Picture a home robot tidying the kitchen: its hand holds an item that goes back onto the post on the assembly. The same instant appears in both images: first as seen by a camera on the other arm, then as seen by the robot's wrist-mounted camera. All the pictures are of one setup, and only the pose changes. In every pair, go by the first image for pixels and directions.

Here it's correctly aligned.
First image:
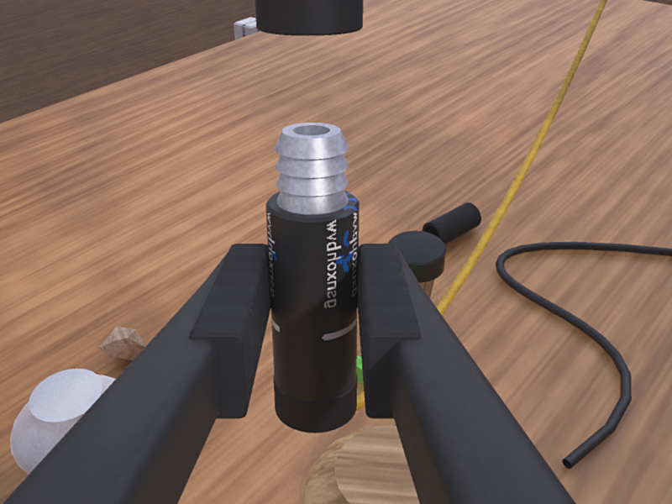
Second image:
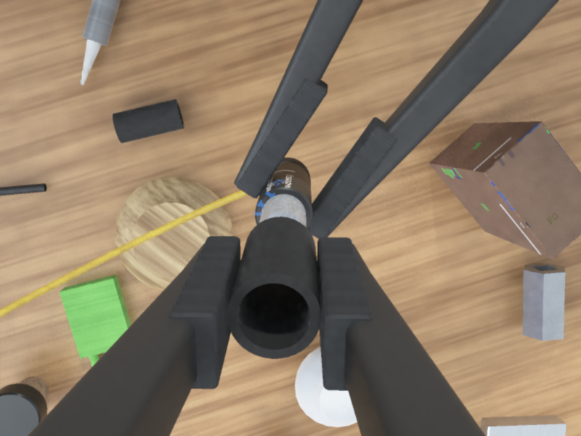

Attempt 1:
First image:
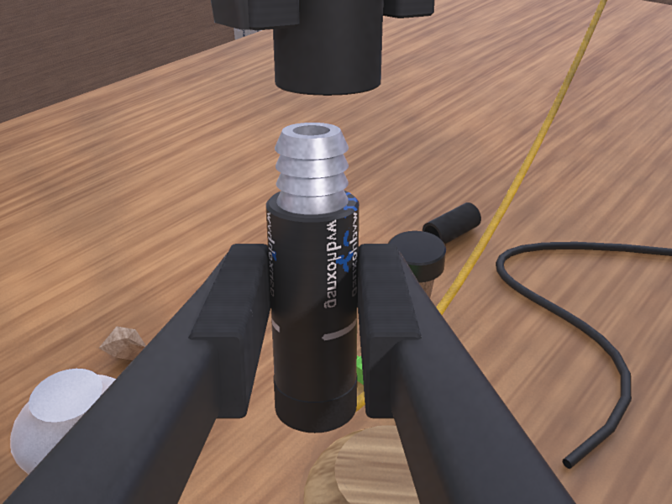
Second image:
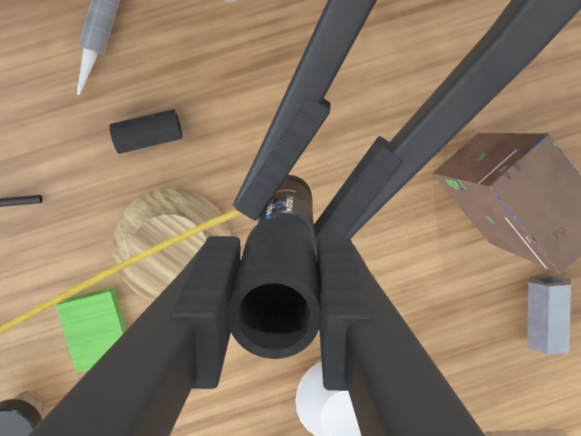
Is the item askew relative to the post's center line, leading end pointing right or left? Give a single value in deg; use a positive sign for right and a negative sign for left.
0

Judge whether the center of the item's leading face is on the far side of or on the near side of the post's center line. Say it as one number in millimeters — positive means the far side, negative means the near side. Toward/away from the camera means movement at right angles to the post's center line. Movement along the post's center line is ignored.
-4.1

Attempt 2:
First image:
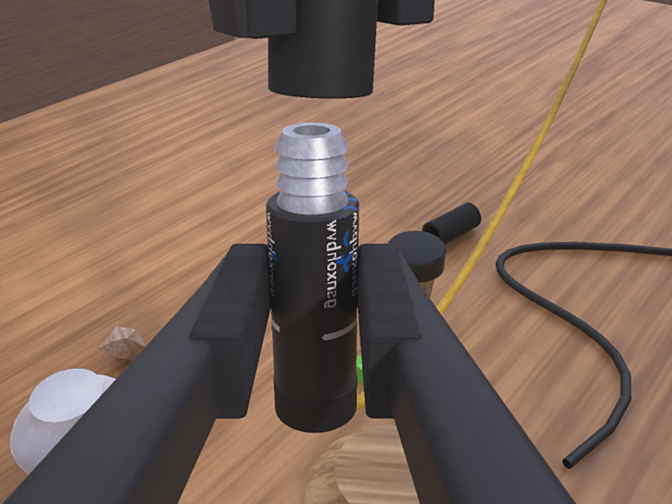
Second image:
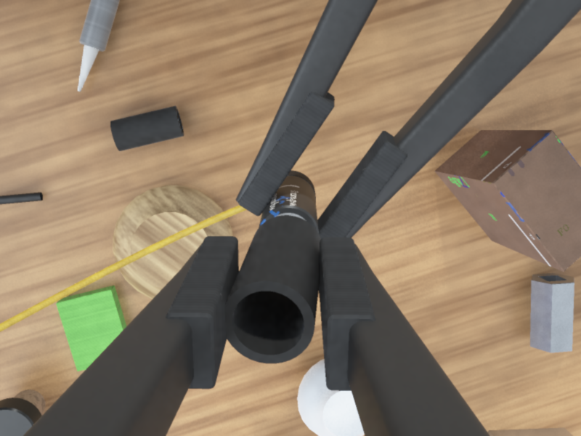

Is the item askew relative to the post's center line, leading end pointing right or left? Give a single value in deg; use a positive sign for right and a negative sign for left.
-2

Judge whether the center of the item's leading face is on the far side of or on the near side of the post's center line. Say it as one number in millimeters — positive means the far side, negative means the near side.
-3.2

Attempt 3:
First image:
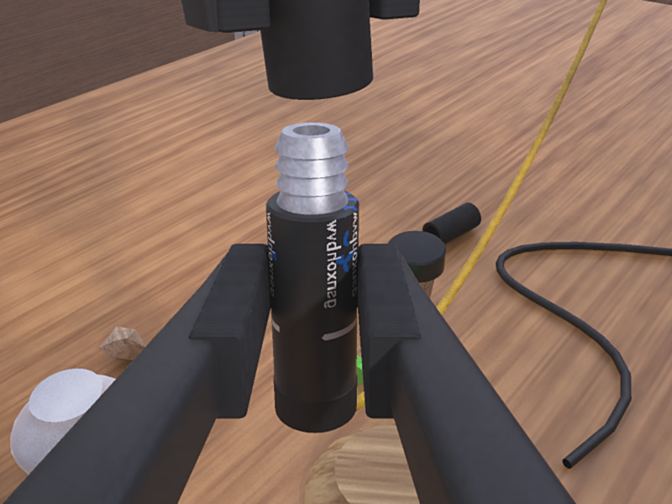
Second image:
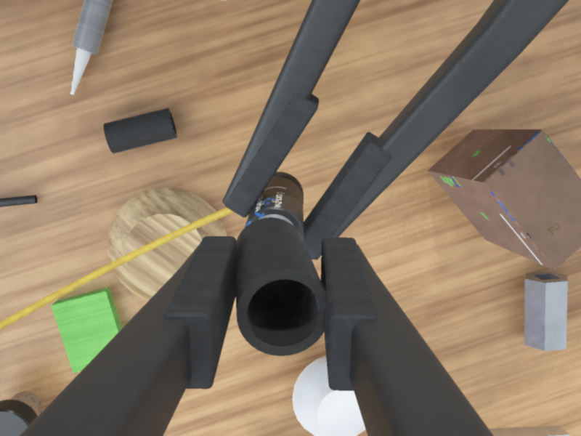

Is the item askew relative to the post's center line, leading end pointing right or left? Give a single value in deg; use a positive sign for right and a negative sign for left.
5

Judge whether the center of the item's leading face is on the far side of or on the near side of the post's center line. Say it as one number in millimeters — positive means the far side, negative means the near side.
-3.2
